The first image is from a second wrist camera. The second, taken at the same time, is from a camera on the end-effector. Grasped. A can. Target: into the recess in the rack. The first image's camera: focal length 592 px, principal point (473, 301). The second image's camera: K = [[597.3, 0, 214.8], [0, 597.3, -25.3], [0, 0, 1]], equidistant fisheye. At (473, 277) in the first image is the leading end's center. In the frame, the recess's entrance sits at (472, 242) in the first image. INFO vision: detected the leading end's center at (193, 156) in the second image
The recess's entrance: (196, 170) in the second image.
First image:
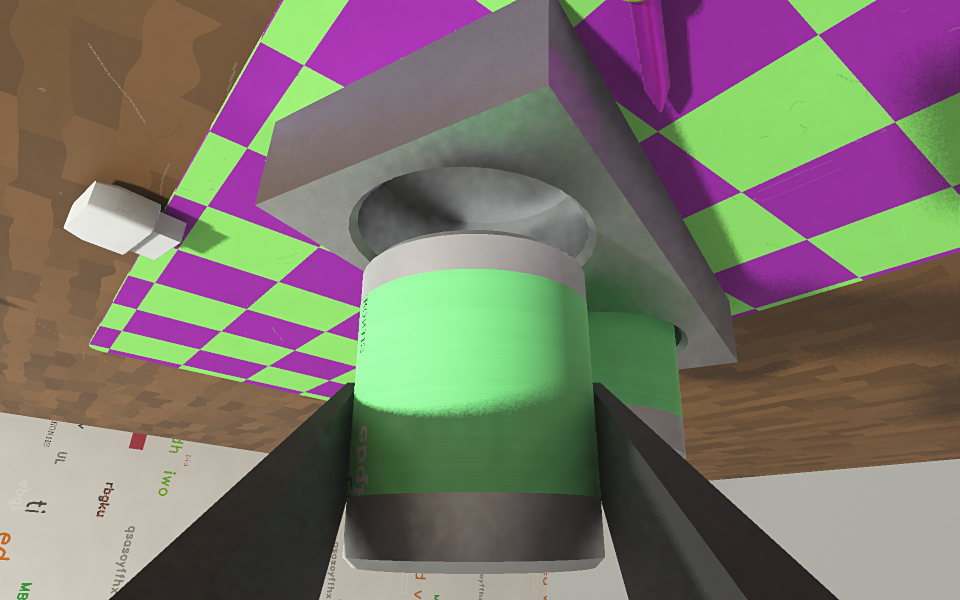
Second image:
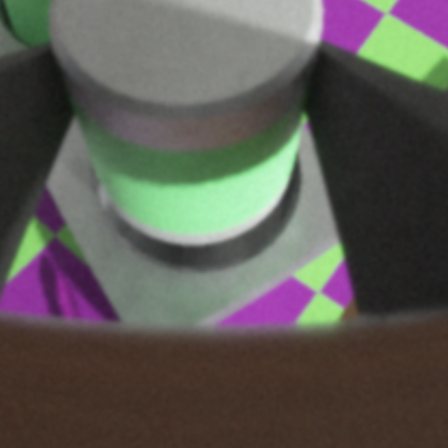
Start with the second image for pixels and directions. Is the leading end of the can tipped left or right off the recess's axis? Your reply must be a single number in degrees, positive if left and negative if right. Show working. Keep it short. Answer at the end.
Leading end at (193, 156)
50 mm back along its center line: (187, 48)
If it were straight, that would be at (199, 59)
The difference has a component of 12.7 px left
At about 4.62 px/mm, that's 12.7 / 4.62 = 2.7 mm
Its back end leans asin(2.7 / 50) = 3° that way, so its leading end points right
Final answer: -3

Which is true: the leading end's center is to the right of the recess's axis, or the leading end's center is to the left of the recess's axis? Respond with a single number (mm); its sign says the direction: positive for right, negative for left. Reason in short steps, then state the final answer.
Leading end at (193, 156), recess at (196, 170)
Gap along the axis ≈ 10.1 mm
Pushed straight in, it lands at (193, 170)
Its miss has a component of 3.3 px left
Scale that way ≈ 3.35 px/mm
Offset = 3.3 / 3.35 = 1.0 mm
Final answer: -1.0

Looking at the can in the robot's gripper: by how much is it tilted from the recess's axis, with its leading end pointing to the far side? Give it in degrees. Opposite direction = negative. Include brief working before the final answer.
If it were straight, the can would be seen about 25° from end-on
It's seen about 28° from end-on
Its back end leans 28 - 25 = 3° to the far side, so its leading end points to the near side
Final answer: -3
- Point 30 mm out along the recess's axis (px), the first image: (465, 351)
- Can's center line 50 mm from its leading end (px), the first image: (473, 483)
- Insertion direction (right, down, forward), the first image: [0.05, -0.91, 0.41]
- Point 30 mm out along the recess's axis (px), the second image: (199, 124)
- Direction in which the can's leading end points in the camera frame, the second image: [0.00, 0.71, 0.70]
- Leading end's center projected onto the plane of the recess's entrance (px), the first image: (475, 243)
